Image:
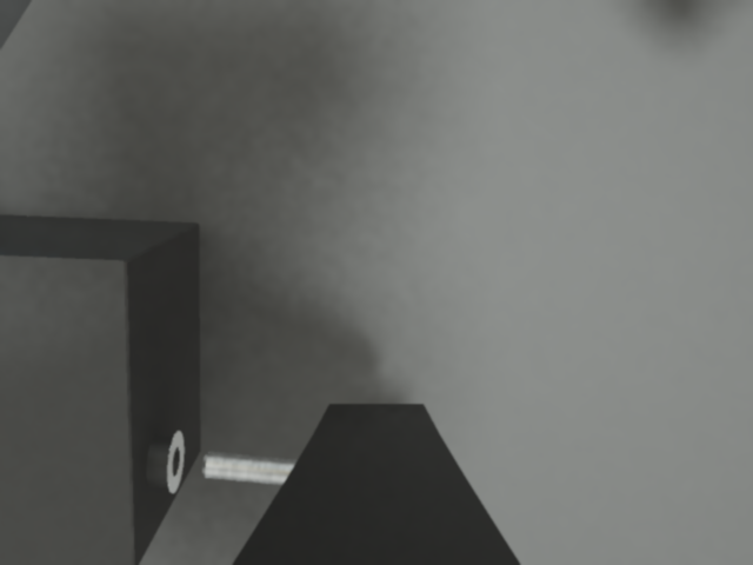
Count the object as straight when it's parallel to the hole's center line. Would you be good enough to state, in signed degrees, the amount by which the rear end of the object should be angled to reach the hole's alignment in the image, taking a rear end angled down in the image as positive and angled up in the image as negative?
-3°
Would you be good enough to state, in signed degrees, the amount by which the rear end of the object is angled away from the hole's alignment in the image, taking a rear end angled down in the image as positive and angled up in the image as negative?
+3°
